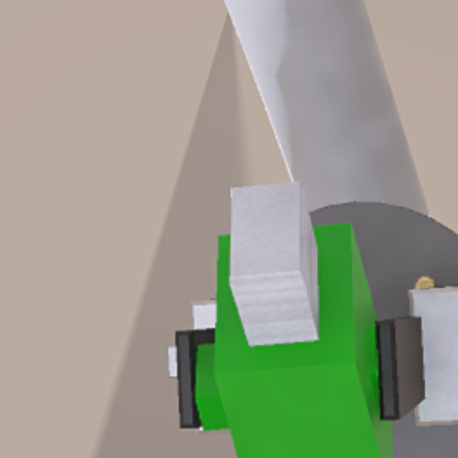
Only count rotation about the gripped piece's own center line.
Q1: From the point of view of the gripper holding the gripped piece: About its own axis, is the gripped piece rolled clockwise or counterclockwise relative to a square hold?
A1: Clockwise
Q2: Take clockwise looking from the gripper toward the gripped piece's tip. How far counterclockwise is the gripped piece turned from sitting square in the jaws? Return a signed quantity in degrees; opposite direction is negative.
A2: -2
